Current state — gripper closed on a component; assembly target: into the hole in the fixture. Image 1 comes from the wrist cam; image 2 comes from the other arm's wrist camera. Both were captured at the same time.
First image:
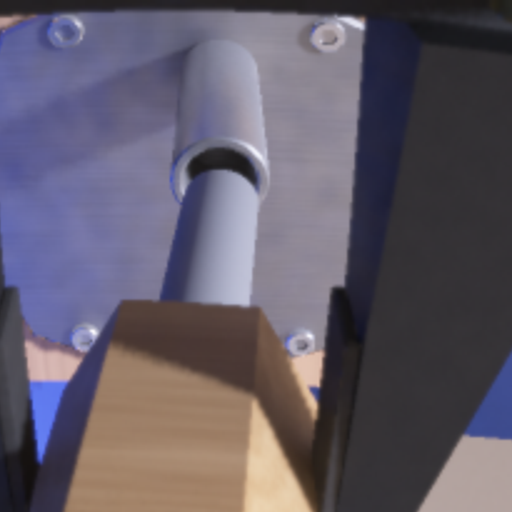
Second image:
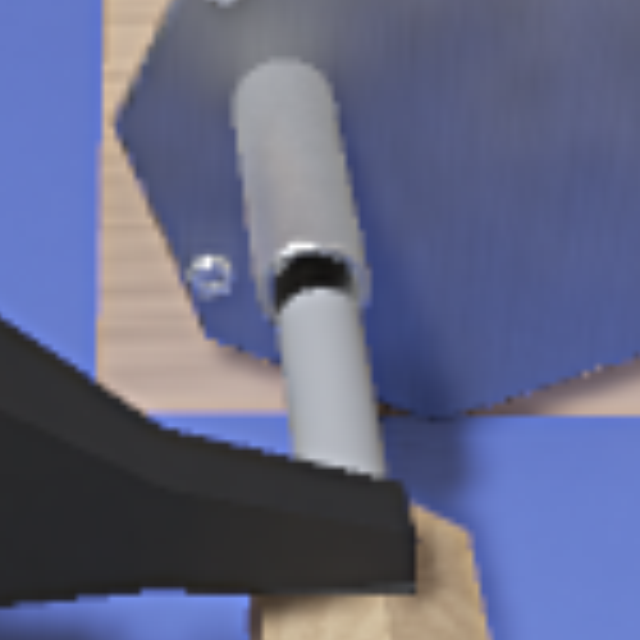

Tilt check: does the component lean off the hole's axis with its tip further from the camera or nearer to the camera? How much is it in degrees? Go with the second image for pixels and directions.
nearer, 4 deg
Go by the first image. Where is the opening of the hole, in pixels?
(219, 181)
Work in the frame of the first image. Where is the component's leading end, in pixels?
(220, 202)
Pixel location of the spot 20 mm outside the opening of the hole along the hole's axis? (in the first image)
(220, 245)
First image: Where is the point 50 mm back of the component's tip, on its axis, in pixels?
(185, 423)
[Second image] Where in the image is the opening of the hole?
(314, 292)
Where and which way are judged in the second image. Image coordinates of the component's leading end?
(319, 323)
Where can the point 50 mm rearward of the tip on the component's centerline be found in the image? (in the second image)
(360, 607)
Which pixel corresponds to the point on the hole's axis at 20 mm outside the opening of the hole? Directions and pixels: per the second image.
(328, 382)
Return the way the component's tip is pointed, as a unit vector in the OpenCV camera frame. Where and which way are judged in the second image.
[-0.01, -0.54, 0.84]
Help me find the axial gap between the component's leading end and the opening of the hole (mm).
7.3 mm
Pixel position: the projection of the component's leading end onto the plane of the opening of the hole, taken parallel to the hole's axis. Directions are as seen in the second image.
(314, 292)
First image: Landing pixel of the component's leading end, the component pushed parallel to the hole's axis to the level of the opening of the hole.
(220, 181)
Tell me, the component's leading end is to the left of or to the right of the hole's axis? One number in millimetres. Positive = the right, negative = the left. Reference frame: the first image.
0.1
